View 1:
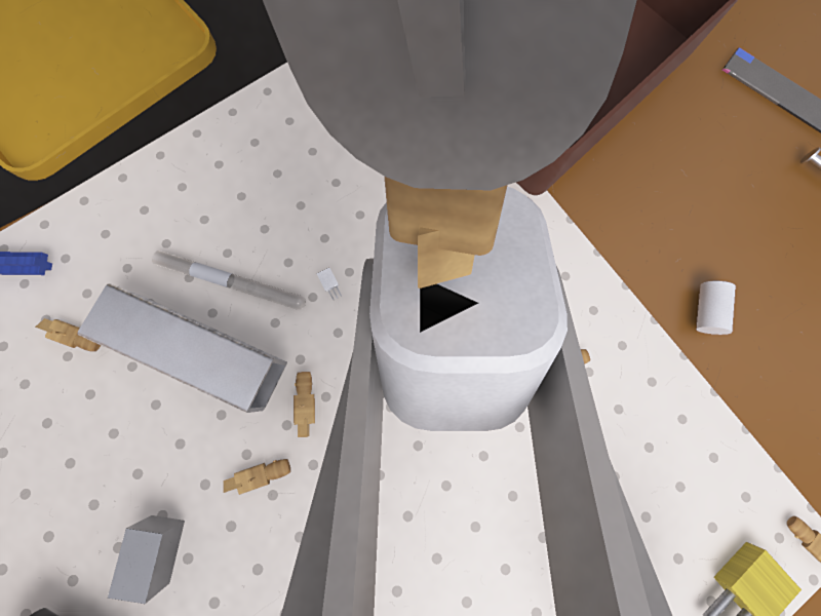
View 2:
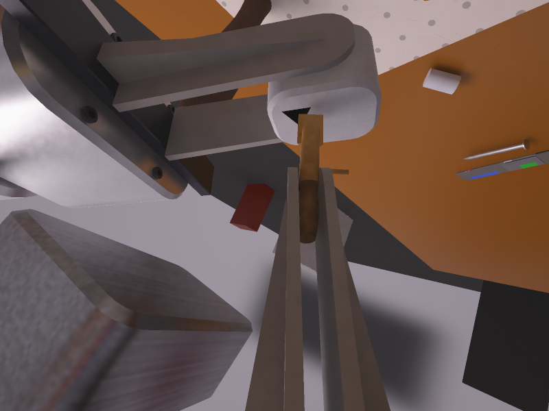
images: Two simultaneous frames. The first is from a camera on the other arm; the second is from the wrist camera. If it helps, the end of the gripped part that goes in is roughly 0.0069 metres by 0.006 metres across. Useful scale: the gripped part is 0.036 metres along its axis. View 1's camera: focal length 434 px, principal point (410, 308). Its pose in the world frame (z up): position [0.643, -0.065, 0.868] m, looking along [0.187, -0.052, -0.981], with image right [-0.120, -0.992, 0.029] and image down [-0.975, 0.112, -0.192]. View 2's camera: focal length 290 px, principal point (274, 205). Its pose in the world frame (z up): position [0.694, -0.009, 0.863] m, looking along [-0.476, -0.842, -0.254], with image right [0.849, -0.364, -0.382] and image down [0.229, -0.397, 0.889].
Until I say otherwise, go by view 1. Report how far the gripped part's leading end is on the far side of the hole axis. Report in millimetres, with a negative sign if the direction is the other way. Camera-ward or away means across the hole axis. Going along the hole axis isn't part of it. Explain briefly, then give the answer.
View 1: leading end at (439, 269), hole at (439, 303)
View 2: leading end at (310, 118), hole at (297, 115)
Let g be the gap along the axis, d the offset away from view 1's camera, and s the offset to the right in view 1
s ≈ -0.3 mm
In view 1 it looks 4.1 mm out along the axis: 0.56 g + 0.83 d = 4.1
In view 2 it looks 1.1 mm out along the axis: 0.74 g - 0.06 d + 0.67 s = 1.1
Solving: g = 2.0 mm, d = 3.6 mm
So: 3.6

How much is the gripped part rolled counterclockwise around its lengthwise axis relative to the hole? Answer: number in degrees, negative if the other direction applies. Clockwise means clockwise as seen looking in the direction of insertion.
-13

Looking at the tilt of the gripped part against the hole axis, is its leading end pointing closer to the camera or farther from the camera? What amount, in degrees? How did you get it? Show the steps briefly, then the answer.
Leading end at (439, 269)
10 mm back along its center line: (443, 213)
If it were straight, that would be at (443, 210)
The difference has a component of 3.3 px closer to the camera
At about 6.81 px/mm, that's 3.3 / 6.81 = 0.5 mm
Its back end leans asin(0.5 / 10) = 3° that way, so its leading end points farther from the camera
So: 3° farther
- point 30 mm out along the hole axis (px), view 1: (456, 47)
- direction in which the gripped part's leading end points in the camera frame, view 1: [0.02, 0.51, 0.86]
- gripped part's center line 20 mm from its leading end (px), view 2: (308, 180)
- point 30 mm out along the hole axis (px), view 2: (298, 209)
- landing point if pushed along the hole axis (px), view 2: (310, 113)
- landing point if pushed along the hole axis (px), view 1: (438, 279)

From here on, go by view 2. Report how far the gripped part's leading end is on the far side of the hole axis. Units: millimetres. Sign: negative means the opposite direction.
-0.5

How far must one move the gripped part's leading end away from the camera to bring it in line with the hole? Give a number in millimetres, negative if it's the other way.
0.5
